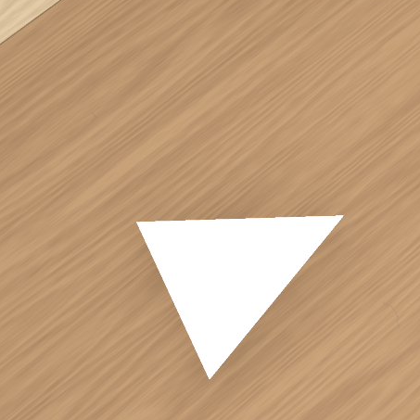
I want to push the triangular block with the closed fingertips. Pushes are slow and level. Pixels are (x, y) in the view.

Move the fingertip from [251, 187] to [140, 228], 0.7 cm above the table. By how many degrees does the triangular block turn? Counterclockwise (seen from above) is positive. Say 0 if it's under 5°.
11
